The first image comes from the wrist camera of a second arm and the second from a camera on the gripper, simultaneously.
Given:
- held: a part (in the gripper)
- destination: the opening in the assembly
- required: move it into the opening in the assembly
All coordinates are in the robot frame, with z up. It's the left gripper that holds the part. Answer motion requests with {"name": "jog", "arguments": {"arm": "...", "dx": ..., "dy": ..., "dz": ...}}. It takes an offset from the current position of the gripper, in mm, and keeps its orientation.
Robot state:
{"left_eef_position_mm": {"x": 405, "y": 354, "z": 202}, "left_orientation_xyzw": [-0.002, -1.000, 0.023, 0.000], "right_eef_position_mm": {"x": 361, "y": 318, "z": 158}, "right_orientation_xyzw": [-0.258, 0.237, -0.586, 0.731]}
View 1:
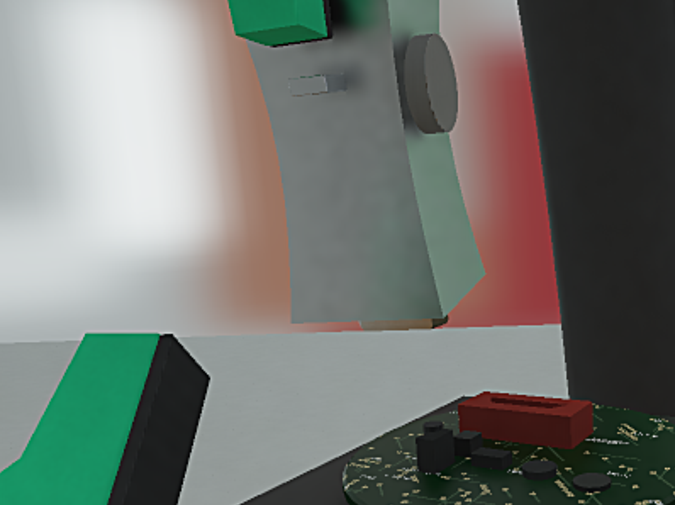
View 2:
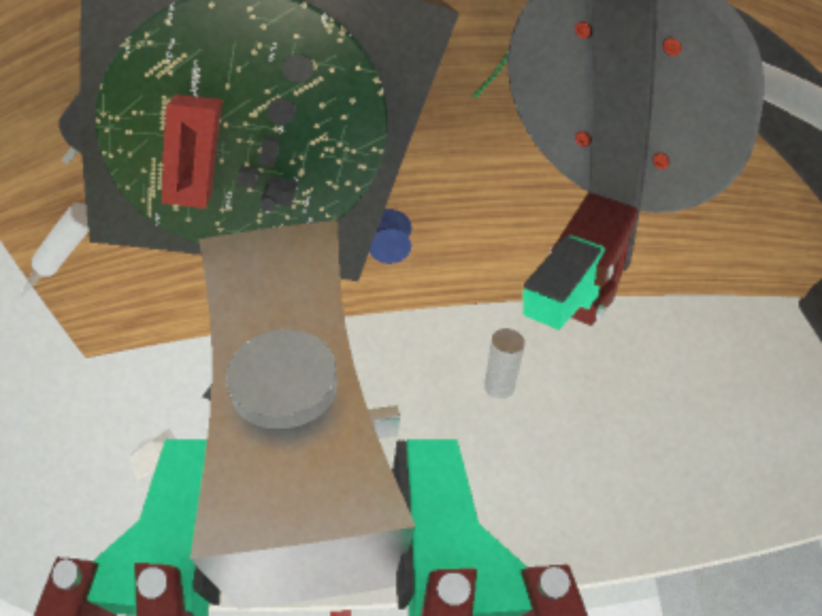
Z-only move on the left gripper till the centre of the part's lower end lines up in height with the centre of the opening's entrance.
{"name": "jog", "arguments": {"arm": "left", "dx": 0, "dy": 0, "dz": -23}}
